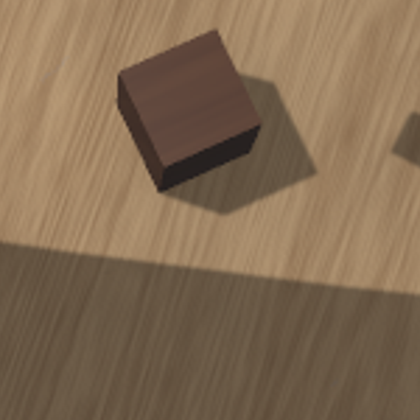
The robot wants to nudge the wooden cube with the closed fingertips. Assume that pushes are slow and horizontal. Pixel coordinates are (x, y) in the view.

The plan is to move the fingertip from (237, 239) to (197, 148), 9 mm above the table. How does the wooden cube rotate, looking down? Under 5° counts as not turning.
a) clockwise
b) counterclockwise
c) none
c
